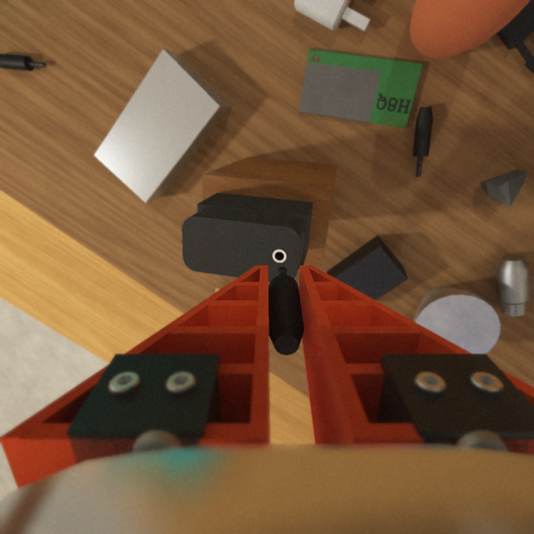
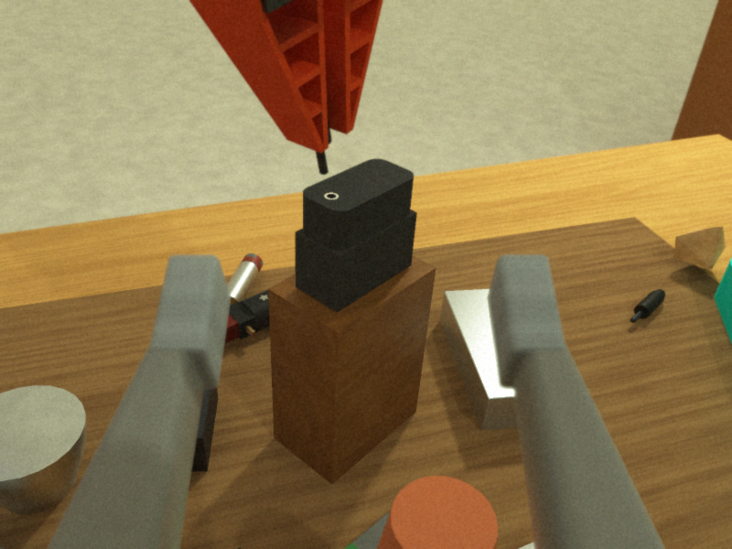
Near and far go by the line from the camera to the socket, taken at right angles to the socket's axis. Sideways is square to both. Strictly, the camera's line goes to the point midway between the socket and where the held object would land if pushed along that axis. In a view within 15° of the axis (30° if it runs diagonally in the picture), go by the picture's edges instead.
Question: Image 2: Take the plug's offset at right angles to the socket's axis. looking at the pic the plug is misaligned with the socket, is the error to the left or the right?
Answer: to the left
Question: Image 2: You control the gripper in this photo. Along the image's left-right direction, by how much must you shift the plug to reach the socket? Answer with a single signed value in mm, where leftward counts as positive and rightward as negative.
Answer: -3.1 mm
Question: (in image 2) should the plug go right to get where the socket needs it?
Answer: yes
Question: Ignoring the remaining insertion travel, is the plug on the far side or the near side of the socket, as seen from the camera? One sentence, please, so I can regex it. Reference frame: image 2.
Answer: It is on the near side.
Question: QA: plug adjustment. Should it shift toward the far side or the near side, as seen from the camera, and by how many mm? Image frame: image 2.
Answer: Far side, 1.2 mm
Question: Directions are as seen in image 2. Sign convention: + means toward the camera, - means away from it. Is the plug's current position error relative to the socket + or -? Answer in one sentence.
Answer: The error is +.
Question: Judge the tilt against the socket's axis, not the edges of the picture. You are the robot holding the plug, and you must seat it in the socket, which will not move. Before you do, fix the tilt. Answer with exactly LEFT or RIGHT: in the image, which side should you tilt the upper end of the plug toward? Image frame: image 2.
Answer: RIGHT
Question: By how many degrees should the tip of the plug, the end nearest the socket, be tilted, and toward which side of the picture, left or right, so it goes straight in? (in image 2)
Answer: 10° to the left
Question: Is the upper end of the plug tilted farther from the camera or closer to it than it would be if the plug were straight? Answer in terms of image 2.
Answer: closer
